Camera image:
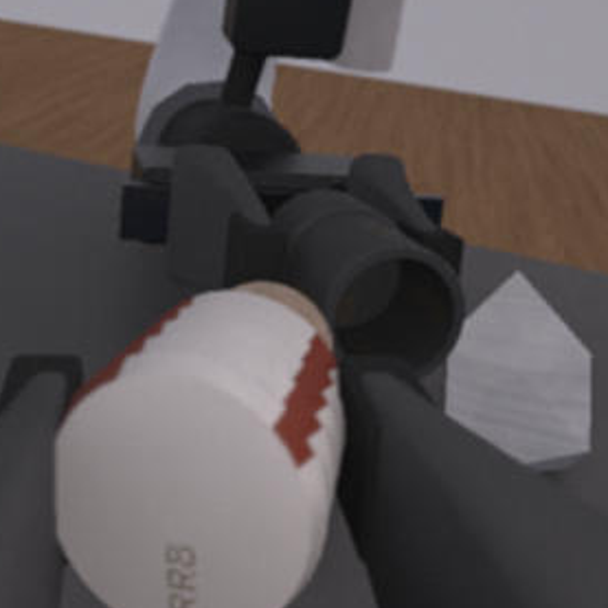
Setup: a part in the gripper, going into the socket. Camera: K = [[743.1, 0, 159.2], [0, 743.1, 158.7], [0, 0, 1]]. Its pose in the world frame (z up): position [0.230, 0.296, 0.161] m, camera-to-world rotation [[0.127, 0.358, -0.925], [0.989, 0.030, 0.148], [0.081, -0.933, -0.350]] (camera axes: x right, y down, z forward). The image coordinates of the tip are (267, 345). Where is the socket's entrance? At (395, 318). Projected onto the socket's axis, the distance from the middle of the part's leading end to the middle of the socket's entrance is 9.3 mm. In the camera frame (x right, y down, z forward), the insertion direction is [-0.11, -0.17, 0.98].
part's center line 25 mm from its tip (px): (237, 396)
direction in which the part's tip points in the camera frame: [0.32, -0.07, 0.95]
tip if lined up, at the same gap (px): (416, 337)
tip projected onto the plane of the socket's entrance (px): (254, 325)

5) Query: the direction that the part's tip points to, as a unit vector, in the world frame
[-0.86, 0.45, -0.24]

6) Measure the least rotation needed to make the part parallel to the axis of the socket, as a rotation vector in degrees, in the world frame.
[-5, 4, 25]

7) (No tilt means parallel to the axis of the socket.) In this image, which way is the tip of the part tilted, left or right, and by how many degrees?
Right, 25.0 degrees

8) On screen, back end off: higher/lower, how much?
Higher, 5.4°

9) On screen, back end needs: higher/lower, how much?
Lower, 5.4°

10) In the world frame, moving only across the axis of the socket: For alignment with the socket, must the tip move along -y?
no
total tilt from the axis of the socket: 25.6°
